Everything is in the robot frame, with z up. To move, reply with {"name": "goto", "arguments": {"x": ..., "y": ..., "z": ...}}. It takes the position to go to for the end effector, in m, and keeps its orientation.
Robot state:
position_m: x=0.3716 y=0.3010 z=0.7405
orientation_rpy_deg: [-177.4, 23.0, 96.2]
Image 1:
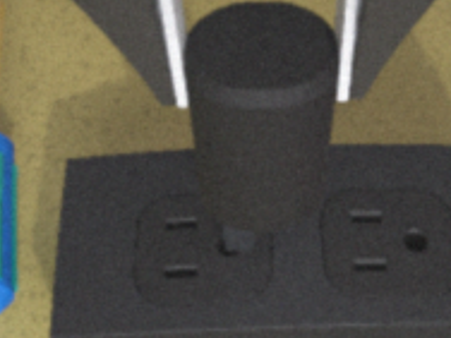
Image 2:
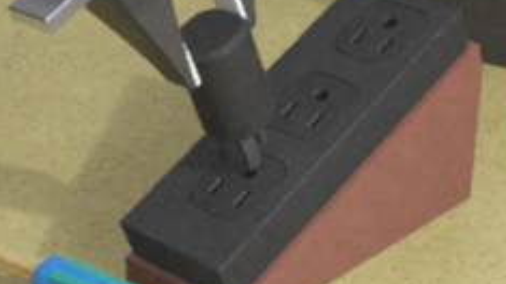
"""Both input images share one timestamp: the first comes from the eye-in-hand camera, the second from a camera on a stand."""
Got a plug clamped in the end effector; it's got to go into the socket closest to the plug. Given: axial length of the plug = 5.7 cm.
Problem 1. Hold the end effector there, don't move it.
{"name": "goto", "arguments": {"x": 0.3716, "y": 0.3010, "z": 0.7405}}
